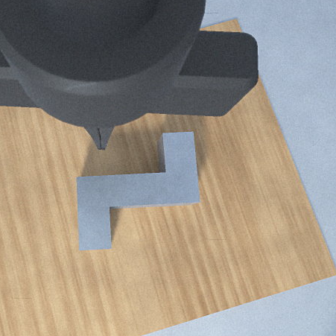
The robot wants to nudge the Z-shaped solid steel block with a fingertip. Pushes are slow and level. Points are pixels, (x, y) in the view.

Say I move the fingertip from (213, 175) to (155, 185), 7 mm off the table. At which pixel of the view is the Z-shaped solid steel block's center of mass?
(136, 191)

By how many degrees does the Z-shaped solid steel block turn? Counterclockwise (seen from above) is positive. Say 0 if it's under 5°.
0
